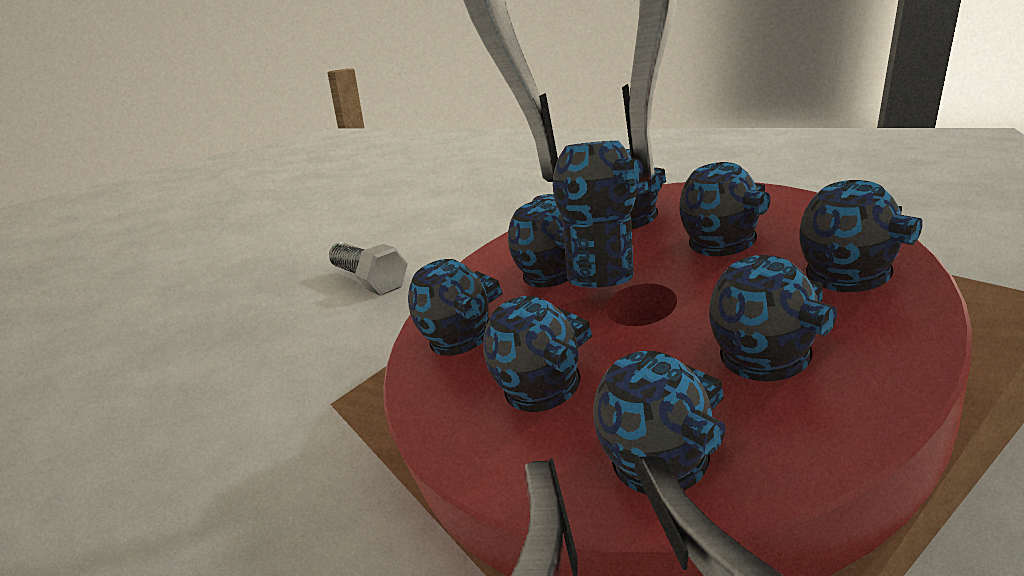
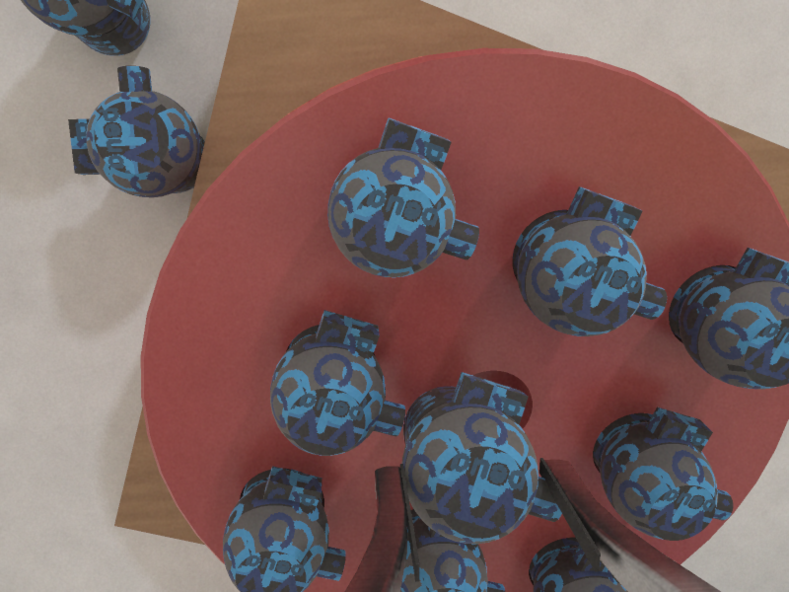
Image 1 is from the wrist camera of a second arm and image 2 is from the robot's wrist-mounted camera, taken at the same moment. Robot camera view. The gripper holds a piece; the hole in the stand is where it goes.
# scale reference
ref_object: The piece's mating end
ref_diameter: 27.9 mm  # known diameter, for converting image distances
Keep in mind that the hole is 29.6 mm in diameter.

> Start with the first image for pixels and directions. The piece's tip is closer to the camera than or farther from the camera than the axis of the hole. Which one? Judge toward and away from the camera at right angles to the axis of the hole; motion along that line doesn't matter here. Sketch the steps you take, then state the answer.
The first image: tip at [600, 278], hole at [640, 303]
The second image: tip at [446, 428], hole at [489, 409]
Let g be the gap along the axis, d the offset away from the first image's camera, and s the offset to the right in the first image
s ≈ -14.1 mm
In the first image it looks 13.6 mm out along the axis: 0.81 g + 0.58 d + 0.02 s = 13.6
In the second image it looks 0.7 mm out along the axis: 0.56 g - 0.82 d - 0.1 s = 0.7
Solving: g = 11.1 mm, d = 8.4 mm
So: Farther

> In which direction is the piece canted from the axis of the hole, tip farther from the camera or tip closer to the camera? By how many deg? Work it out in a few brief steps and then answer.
If it were straight, the piece would be seen about 57° from end-on
It's seen about 74° from end-on
Its tail end leans 74 - 57 = 17° farther from the camera, so its tip points closer to the camera
So: Closer, 17°

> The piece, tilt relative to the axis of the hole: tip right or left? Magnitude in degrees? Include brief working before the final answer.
Tip at [600, 278]
50 mm back along its center line: [592, 158]
If it were straight, that would be at [575, 170]
The difference has a component of 19.3 px right
At about 2.6 px/mm, that's 19.3 / 2.6 = 7.4 mm
Its tail end leans asin(7.4 / 50) = 9° that way, so its tip points left
So: Left, 9°
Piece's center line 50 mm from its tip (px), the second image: [476, 483]
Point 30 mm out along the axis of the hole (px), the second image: [512, 464]
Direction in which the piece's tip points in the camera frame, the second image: [-0.06, -0.03, 1.00]
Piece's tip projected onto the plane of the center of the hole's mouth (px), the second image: [441, 410]
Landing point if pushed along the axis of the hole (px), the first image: [605, 299]

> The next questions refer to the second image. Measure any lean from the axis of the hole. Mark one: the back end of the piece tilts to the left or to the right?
right
